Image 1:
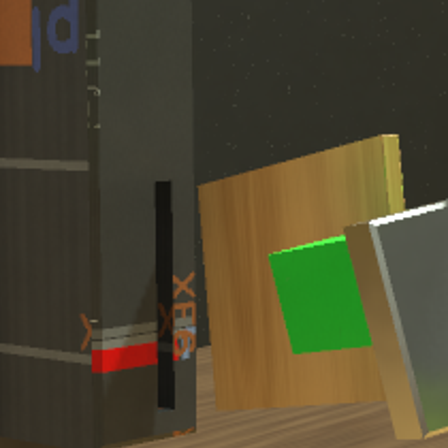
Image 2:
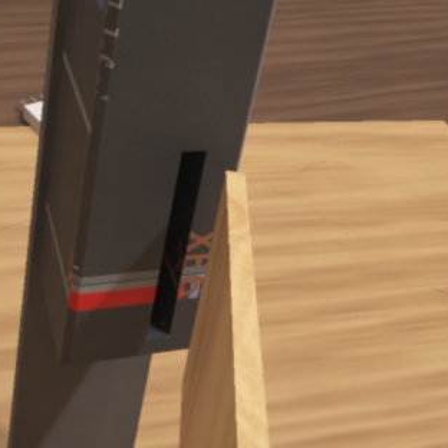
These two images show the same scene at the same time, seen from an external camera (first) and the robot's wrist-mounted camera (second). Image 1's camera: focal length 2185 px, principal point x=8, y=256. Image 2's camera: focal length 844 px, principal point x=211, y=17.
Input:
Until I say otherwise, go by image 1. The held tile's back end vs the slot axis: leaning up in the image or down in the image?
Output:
Up
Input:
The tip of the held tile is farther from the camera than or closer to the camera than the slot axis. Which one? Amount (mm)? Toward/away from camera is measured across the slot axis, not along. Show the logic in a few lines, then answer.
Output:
Image 1: tip at x=214, y=297, slot at x=164, y=296
Image 2: tip at x=212, y=280, slot at x=175, y=249
Let g be the gap along the axis, d the offset away from image 1's camera, and s the offset downward in image 1
s ≈ -0.7 mm
In image 1 it looks 8.4 mm out along the axis: 0.73 g + 0.68 d = 8.4
In image 2 it looks 3.7 mm across the axis (right is positive): 0.82 d - 0.57 s = 3.7
Solving: g = 7.8 mm, d = 4.0 mm
So: 4.0 mm farther
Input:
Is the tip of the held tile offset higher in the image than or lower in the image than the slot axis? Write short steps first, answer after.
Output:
Tip at x=214, y=297, slot at x=164, y=296
Gap along the axis ≈ 7.8 mm
Pushed straight in, it lands at x=180, y=294
Its miss has a component of 3.9 px up in the image
Scale that way ≈ 5.75 px/mm
Offset = 3.9 / 5.75 = 0.7 mm
So: Higher
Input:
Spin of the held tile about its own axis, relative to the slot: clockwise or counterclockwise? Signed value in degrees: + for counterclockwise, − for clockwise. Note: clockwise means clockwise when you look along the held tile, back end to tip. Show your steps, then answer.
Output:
Across its tip, its midline runs from x=204, y=185 to x=223, y=410
Matched to the slot, that would run from x=200, y=186 to x=228, y=410
So it's rolled about 3° clockwise
So: -3
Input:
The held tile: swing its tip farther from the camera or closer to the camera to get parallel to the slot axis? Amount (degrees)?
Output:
22 degrees closer
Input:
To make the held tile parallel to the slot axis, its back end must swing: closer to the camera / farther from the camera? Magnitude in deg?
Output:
22 degrees farther
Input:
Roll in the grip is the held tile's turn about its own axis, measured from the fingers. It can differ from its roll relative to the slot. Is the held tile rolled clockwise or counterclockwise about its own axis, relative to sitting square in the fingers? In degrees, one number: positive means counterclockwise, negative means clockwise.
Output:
-11
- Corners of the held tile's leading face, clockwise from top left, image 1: x=197, y=186, x=212, y=185, x=231, y=410, x=215, y=411
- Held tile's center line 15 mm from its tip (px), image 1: x=255, y=290
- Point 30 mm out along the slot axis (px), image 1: x=298, y=310
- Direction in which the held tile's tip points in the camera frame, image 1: [-0.37, 0.09, 0.93]
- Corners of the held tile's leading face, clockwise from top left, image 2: x=226, y=170, x=244, y=173, x=199, y=383, x=182, y=380
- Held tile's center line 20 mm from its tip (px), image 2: x=212, y=360
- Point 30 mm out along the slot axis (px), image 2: x=235, y=398
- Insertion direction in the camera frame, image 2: [-0.31, -0.45, 0.84]
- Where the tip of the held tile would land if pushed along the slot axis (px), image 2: x=197, y=247
